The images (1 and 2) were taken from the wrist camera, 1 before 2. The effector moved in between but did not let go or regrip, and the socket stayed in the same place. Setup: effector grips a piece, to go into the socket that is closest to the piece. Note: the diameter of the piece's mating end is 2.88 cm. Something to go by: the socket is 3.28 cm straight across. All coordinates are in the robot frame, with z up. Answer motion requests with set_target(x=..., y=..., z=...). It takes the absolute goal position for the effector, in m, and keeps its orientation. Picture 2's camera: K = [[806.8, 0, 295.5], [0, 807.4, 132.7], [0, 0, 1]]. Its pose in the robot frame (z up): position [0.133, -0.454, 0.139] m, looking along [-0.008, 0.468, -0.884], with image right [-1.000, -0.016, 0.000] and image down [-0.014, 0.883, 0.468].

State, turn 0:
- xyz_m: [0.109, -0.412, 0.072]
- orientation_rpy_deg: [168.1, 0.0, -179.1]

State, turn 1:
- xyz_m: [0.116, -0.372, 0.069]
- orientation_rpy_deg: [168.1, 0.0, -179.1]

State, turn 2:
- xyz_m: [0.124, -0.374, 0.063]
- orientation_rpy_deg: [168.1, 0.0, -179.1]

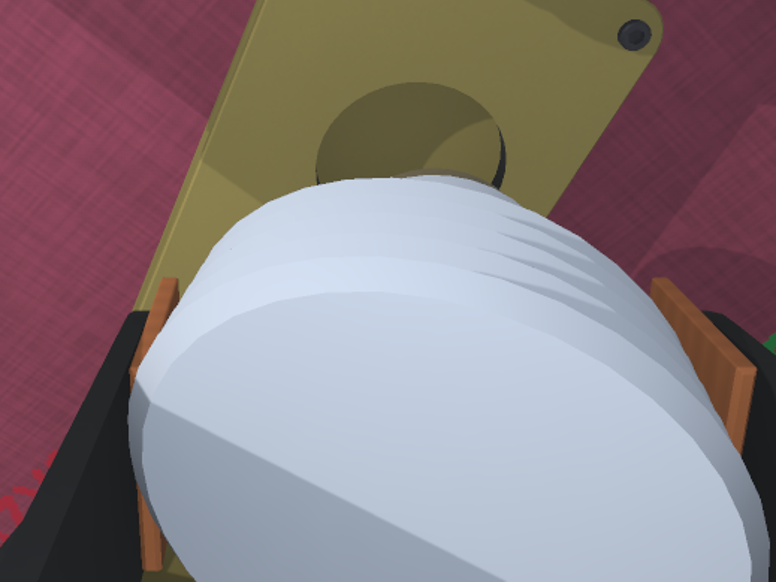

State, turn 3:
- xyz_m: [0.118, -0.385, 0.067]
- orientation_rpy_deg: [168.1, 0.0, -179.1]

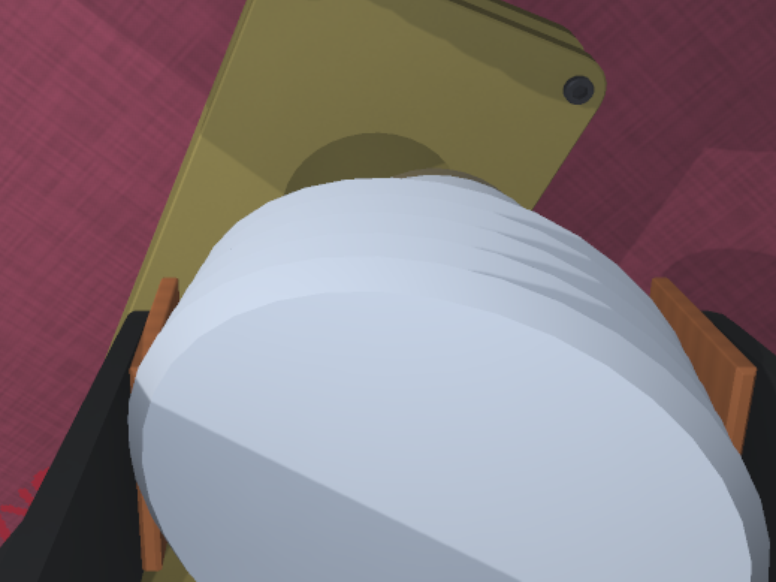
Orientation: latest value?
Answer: [168.1, 0.0, -179.1]
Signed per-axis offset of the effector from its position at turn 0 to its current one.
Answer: [0.009, 0.027, -0.005]
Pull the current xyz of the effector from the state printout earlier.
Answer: [0.118, -0.385, 0.067]
